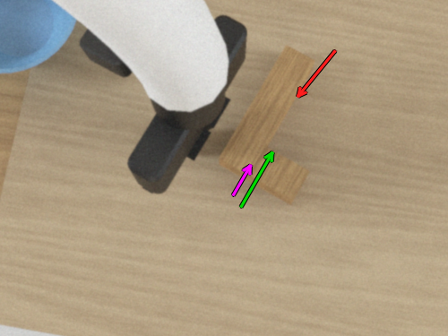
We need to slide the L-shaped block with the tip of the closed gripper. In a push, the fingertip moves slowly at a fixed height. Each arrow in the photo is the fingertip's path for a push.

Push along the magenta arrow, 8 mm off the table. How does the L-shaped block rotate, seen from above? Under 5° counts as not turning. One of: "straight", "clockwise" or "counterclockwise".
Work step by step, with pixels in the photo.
The push goes from [233, 194] to [250, 165].
In the photo, it goes mostly up.
The center of mass is at [269, 129].
The push's line passes through the center of mass.
Pushing up, through the center of mass, slides it with almost no turn.
Answer: straight
